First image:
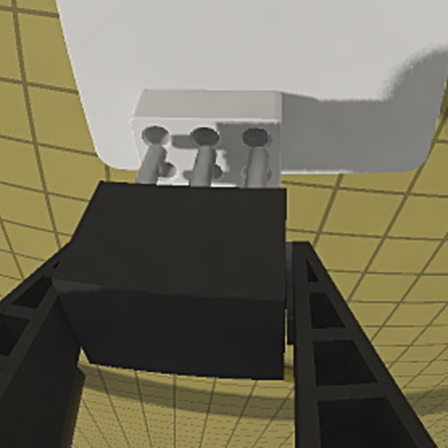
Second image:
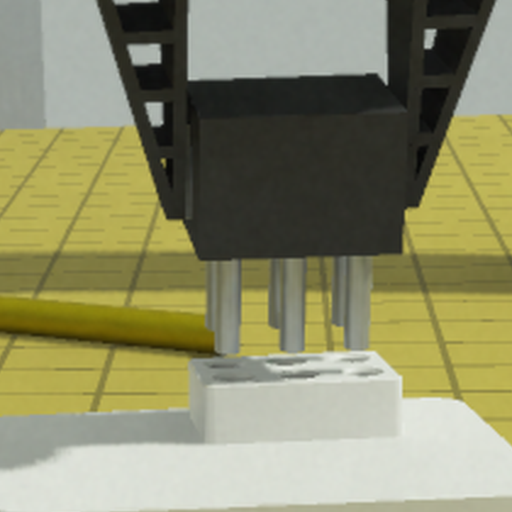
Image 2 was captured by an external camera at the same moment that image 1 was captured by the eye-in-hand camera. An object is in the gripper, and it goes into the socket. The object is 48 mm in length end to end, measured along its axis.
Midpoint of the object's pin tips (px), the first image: x=209, y=174
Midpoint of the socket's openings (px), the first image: x=207, y=156
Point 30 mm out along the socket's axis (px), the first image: x=193, y=257
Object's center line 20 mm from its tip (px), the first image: x=196, y=230
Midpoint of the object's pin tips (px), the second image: x=286, y=336
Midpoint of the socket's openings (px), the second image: x=292, y=367
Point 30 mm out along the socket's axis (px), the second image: x=287, y=212
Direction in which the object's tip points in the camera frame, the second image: [0.05, 0.95, 0.30]
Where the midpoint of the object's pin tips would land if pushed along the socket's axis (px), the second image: x=287, y=367
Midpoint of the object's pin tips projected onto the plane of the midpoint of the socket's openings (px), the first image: x=211, y=156
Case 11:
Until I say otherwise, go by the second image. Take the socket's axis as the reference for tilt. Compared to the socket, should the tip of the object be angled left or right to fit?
Right.
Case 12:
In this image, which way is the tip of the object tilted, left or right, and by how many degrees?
Left, 3 degrees
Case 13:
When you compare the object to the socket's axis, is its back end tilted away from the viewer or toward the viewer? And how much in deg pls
10° toward
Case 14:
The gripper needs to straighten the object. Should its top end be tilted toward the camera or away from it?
away
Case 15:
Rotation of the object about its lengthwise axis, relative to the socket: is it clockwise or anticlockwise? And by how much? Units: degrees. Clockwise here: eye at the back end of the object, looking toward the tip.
0°
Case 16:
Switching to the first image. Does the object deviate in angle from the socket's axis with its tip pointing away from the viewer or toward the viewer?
Away
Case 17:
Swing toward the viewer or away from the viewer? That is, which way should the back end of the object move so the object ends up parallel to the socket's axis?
Away
